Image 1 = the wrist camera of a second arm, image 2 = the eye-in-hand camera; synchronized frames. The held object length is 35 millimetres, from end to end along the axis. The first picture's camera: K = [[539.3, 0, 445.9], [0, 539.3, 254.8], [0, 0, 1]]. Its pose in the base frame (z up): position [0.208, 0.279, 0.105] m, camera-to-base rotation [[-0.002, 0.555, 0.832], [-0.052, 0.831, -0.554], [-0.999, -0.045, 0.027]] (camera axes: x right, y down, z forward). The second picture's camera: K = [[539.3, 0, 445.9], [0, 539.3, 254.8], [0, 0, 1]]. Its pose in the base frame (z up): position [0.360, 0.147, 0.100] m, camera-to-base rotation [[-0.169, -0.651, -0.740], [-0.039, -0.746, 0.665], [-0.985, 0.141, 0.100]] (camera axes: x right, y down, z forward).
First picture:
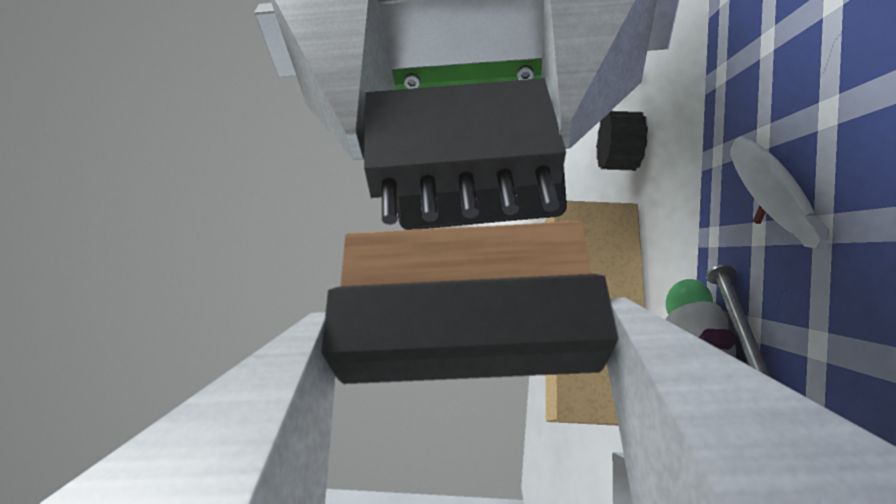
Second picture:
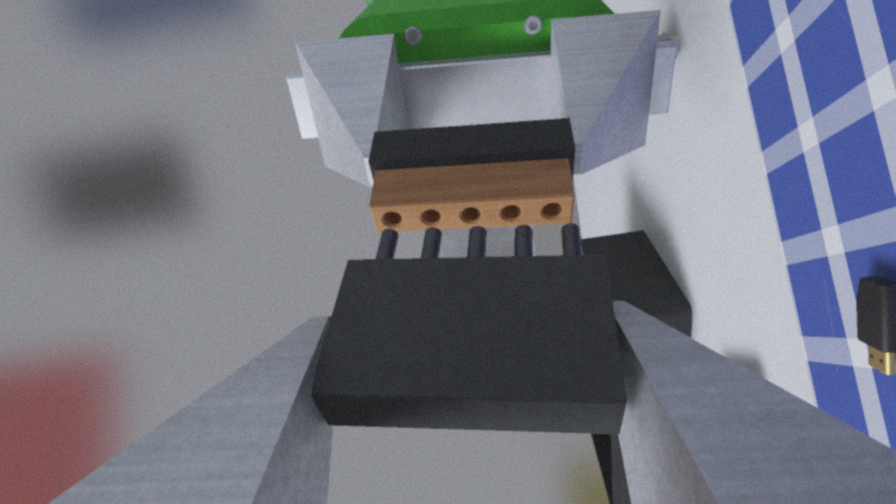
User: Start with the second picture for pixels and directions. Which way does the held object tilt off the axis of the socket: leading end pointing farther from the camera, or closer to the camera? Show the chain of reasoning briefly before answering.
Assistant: If it were straight, the held object would be seen about 47° from end-on
It's seen about 45° from end-on
Its back end leans 47 - 45 = 2° closer to the camera, so its leading end points farther from the camera
Answer: farther
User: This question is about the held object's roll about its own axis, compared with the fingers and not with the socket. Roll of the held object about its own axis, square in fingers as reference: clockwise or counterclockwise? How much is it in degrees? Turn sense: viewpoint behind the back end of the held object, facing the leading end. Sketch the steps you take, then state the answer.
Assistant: Across its leading end, its midline runs from (382,234) to (579,229)
Square in the fingers, that would run from (381,230) to (578,234)
So it's rolled about 4° counterclockwise
Answer: 4 degrees counterclockwise
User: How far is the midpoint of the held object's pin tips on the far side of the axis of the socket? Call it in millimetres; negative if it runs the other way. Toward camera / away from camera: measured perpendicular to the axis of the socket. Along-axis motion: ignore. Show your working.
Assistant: Leading end at (477,232), socket at (471,215)
Gap along the axis ≈ 10.8 mm
Pushed straight in, it lands at (477,191)
Its miss has a component of 24.6 px closer to the camera
Scale that way ≈ 3.74 px/mm
Offset = 24.6 / 3.74 = 6.6 mm
Answer: -6.6
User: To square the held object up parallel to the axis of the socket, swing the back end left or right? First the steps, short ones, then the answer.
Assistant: Leading end at (477,232)
30 mm back along its center line: (466,382)
If it were straight, that would be at (478,387)
The difference has a component of 11.7 px left
At about 7.15 px/mm, that's 11.7 / 7.15 = 1.6 mm
Its back end leans asin(1.6 / 30) = 3° that way, so its leading end points right
Answer: right
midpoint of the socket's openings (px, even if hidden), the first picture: (463,239)
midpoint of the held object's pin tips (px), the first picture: (470,213)
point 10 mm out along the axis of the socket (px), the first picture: (460,195)
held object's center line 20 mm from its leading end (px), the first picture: (461,143)
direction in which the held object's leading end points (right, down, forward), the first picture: [0.08, 0.81, -0.59]
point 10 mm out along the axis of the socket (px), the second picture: (470,253)
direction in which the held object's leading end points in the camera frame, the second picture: [0.09, -0.73, 0.68]
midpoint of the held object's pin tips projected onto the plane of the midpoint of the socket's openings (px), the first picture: (473,258)
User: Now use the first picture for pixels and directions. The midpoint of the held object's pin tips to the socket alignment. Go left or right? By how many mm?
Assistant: 1.7 mm left
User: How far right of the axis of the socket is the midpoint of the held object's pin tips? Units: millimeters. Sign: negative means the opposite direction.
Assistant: 1.7
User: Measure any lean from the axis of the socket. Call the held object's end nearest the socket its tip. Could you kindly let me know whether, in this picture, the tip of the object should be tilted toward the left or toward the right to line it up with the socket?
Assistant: The tip should be tilted toward the left.
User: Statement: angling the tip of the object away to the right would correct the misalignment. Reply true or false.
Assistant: false
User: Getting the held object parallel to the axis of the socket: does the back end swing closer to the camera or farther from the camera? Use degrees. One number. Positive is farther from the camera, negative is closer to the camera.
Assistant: -2
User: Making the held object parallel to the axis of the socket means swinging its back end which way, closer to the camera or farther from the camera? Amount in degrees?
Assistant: 2 degrees closer
